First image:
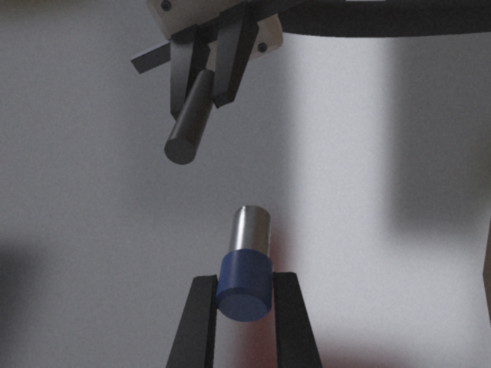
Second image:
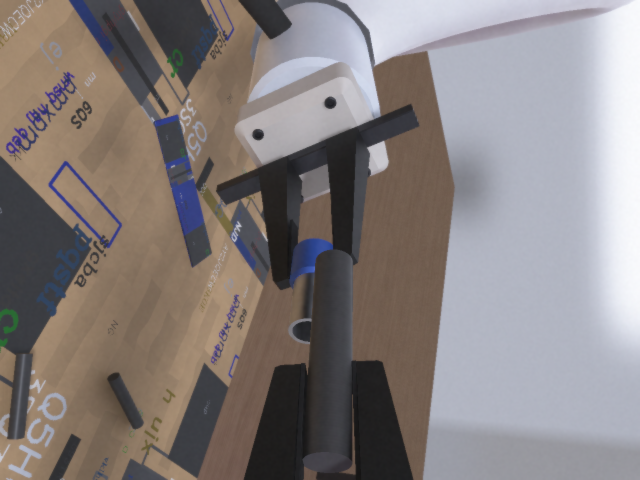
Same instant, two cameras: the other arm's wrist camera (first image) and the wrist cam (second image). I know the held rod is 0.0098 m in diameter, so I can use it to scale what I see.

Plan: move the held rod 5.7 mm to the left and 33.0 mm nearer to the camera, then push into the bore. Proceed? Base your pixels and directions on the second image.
Not yet. That move goes the wrong way. Tilt the held rod's tail end 2.4 degrees nearer to the camera, pivoting on its tip. Move the held rod 5.7 mm to the left and 33.0 mm further from the camera. Then slide it straight in.
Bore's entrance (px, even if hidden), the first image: (252, 219)
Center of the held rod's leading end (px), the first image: (179, 151)
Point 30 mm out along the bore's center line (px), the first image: (258, 165)
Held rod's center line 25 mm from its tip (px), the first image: (195, 113)
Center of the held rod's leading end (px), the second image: (334, 262)
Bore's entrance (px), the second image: (308, 331)
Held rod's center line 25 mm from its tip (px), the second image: (331, 343)
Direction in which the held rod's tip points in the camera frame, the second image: [0.04, -0.71, 0.70]
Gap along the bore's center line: 2.3 mm
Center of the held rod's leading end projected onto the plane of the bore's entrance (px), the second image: (334, 256)
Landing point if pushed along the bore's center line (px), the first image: (178, 156)
